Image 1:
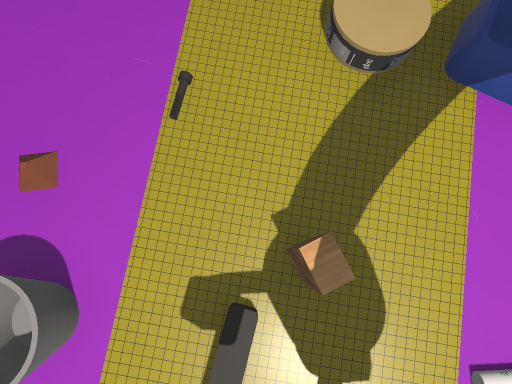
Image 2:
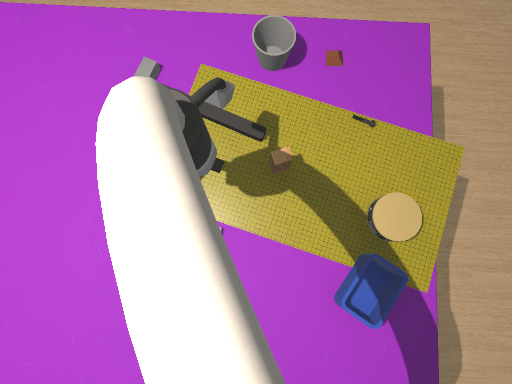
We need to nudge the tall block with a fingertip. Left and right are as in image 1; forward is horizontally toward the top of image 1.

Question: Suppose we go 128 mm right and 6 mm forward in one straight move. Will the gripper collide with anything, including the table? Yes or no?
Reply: No
